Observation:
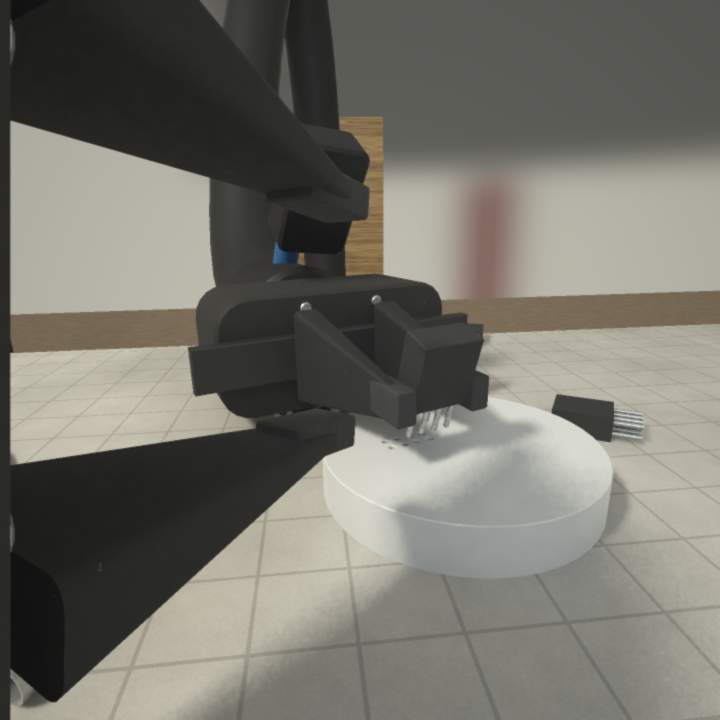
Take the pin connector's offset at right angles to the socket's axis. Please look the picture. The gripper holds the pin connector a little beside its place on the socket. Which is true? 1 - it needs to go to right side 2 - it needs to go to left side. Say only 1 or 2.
2
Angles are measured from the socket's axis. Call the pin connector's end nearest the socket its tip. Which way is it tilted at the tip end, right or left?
left
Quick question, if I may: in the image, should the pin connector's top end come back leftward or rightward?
It should come back 9° leftward.
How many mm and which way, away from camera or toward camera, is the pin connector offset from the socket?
6.9 mm toward the camera.
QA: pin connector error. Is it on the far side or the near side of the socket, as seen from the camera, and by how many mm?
Near side, 6.9 mm
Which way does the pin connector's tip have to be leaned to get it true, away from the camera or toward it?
Toward
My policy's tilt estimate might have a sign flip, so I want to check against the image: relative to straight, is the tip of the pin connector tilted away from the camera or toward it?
The tip is tilted away from the camera.
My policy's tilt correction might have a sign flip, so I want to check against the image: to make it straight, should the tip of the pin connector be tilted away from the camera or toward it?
The tip should be tilted toward the camera.
